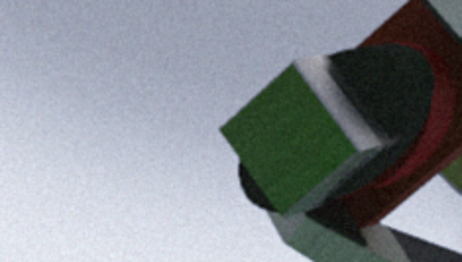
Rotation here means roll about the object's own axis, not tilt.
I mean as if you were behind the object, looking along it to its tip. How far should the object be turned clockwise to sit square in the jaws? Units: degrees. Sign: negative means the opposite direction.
10
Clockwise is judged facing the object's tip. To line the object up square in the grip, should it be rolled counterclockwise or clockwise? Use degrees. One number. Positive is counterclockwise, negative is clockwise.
10
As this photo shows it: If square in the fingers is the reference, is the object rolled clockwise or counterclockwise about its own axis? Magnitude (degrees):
10° clockwise
